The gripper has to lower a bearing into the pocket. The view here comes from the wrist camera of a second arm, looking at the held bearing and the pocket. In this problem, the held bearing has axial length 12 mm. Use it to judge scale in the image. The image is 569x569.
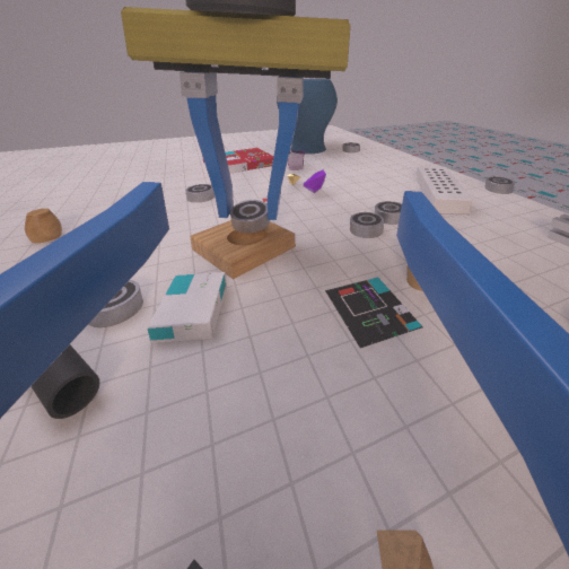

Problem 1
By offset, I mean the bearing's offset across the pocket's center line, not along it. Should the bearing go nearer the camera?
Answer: Yes

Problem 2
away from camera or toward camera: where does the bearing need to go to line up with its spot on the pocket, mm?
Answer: toward camera, 5.2 mm

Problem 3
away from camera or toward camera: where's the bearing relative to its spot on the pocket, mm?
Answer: away from camera, 5.2 mm

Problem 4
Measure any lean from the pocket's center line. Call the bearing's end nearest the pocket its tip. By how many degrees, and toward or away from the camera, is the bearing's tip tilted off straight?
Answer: 9.7 degrees, away from the camera.

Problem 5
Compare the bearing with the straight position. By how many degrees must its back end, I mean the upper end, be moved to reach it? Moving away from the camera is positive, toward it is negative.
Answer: +9.7°

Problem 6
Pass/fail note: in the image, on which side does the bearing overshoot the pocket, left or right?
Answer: Right
